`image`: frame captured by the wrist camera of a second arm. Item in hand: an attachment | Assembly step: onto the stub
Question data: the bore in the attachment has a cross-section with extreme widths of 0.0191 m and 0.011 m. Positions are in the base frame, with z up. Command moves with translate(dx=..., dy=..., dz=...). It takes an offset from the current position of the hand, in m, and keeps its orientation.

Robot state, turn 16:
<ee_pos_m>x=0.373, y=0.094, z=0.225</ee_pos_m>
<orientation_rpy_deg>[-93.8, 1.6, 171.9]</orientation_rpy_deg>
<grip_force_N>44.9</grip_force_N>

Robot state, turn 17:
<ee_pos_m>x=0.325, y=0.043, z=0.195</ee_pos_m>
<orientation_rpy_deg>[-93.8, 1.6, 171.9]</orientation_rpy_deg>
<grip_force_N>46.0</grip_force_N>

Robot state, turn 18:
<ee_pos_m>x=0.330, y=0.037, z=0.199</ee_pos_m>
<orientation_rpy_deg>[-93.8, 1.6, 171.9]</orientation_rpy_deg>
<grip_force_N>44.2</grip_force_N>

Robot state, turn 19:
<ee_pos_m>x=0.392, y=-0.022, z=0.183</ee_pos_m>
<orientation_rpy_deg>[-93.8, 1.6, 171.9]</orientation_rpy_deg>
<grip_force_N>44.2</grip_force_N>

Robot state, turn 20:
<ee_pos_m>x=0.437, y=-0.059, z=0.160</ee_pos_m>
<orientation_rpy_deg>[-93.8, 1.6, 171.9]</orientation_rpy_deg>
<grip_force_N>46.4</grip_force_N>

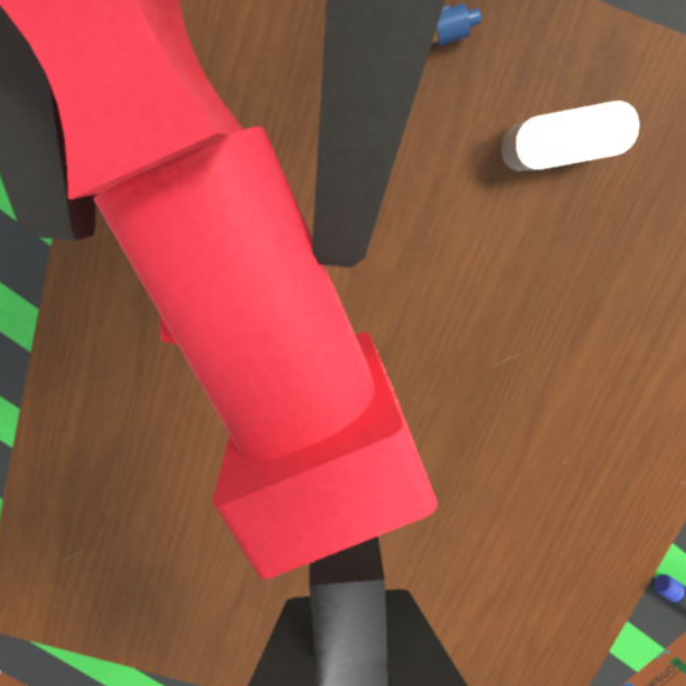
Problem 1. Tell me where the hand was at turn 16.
x=0.373, y=0.094, z=0.225
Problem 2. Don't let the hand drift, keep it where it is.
translate(dx=0.000, dy=0.000, dz=0.000)
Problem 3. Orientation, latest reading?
[-93.8, 1.6, 171.9]
